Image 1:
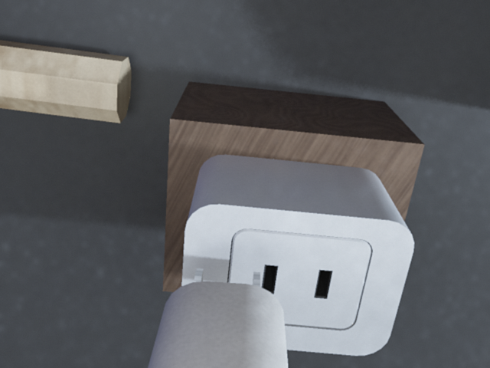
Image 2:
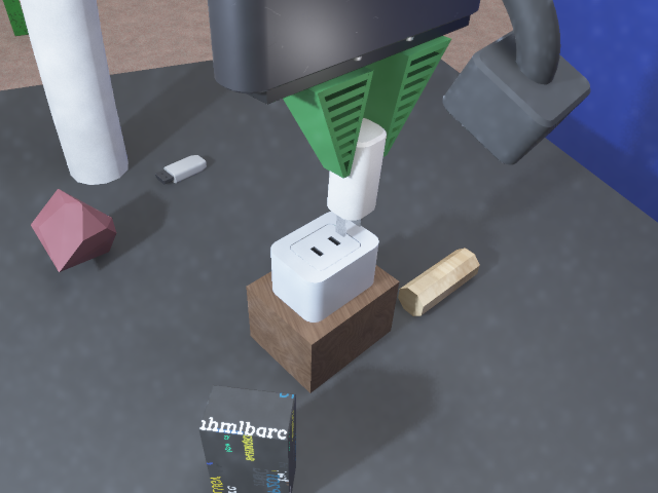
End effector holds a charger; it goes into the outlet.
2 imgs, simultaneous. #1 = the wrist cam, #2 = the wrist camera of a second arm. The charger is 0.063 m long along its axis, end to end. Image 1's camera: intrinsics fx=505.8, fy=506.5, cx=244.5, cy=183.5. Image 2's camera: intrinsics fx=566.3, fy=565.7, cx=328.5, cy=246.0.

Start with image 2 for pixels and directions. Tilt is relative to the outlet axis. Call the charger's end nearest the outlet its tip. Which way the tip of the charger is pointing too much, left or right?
It points too much to the left.
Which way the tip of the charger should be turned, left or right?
It should be turned to the right.
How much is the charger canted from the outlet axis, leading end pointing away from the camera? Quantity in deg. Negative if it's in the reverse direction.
1
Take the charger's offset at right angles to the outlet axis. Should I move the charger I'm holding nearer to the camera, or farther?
I should move it nearer.
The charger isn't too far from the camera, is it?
Yes, it is.
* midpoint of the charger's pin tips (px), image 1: [227, 281]
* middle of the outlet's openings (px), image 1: [296, 282]
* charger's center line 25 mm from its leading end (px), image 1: [220, 358]
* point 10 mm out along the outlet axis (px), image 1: [300, 309]
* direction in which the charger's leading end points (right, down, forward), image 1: [0.02, -0.38, 0.92]
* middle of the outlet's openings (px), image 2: [325, 246]
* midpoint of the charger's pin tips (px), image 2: [348, 229]
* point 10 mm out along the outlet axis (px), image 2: [326, 232]
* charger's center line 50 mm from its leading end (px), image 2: [357, 152]
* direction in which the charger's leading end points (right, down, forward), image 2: [-0.06, 0.73, 0.68]
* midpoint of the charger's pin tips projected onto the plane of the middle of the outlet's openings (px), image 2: [348, 234]
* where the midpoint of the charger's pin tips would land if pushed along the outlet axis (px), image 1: [228, 272]
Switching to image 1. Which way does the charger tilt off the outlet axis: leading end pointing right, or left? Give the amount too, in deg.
0 degrees
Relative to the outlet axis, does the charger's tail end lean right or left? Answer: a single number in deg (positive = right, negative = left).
0
